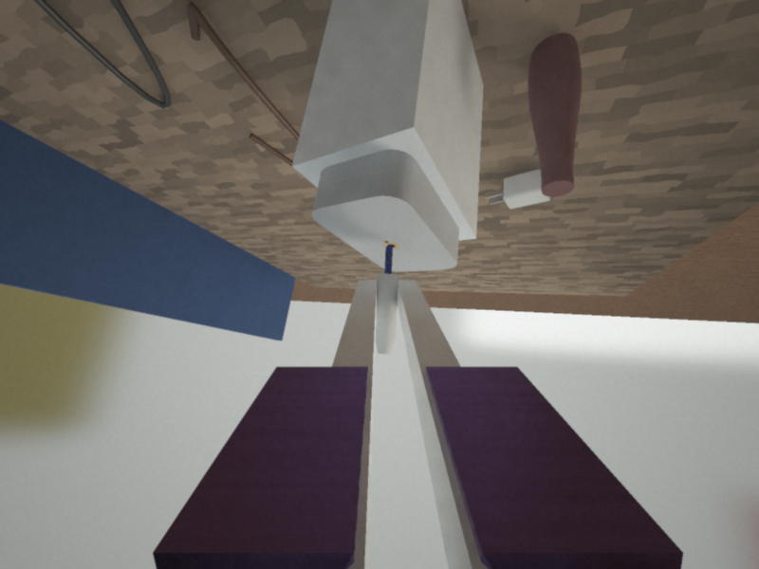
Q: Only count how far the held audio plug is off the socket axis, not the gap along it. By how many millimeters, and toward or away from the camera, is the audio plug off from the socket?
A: 7 mm toward the camera.
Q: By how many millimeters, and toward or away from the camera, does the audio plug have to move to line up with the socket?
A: 7 mm away from the camera.
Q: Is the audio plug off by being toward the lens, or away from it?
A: Toward the lens, 7 mm.
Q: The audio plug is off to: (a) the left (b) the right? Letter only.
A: a
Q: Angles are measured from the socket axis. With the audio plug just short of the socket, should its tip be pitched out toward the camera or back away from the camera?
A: Back away from the camera
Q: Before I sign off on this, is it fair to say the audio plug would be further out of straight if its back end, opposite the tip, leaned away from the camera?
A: Yes
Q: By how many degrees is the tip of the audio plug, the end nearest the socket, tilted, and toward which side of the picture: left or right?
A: 4.7° to the left
